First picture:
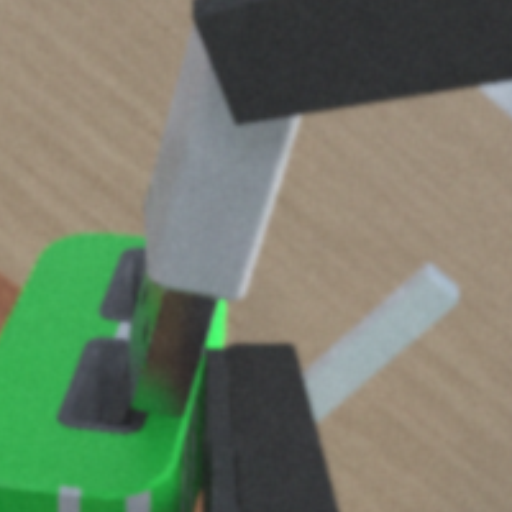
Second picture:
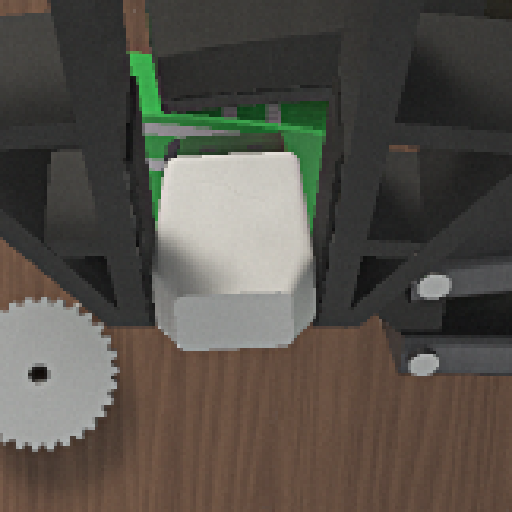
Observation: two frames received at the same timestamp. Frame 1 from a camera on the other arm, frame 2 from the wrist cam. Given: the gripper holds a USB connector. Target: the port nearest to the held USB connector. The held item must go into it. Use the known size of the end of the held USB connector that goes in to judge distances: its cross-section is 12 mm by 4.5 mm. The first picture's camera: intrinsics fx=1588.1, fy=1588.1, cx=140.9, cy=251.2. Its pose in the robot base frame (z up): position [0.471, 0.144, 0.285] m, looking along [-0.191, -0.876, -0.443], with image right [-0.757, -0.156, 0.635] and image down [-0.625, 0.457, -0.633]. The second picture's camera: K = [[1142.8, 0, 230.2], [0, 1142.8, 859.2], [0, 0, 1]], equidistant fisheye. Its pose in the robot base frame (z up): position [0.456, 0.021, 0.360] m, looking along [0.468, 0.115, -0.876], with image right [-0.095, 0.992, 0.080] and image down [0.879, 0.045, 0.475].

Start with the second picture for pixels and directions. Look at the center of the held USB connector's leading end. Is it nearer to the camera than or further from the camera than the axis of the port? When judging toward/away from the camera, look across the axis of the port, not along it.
Nearer
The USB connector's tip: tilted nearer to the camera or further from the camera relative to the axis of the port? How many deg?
Further, 12°
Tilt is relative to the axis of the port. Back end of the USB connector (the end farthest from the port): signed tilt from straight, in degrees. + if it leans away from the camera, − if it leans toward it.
-12°
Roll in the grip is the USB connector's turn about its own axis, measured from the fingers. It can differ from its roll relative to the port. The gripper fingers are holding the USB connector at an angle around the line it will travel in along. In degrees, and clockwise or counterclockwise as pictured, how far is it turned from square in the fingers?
3 degrees, counterclockwise
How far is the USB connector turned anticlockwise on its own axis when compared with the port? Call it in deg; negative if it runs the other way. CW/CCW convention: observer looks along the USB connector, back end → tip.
11
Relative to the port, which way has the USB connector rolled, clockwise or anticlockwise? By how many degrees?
Anticlockwise, 11°
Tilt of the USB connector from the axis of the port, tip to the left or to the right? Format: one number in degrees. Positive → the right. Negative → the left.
0
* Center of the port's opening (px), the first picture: (113, 383)
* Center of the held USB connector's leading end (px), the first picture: (154, 375)
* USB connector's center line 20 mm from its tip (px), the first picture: (215, 166)
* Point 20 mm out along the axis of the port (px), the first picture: (117, 171)
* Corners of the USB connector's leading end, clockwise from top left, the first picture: (127, 333), (177, 343), (183, 420), (130, 410)
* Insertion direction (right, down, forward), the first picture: [-0.02, 0.88, 0.47]
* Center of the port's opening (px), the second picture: (226, 168)
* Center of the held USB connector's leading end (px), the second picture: (233, 150)
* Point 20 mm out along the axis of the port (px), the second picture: (226, 263)
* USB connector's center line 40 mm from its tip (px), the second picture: (234, 292)
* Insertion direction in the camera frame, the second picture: [0.00, -0.92, 0.39]
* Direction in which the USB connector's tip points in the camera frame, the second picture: [0.00, -0.81, 0.58]
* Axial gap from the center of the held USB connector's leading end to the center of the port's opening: 1.4 mm
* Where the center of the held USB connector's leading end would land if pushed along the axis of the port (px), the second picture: (233, 144)
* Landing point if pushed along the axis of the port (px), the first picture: (154, 389)
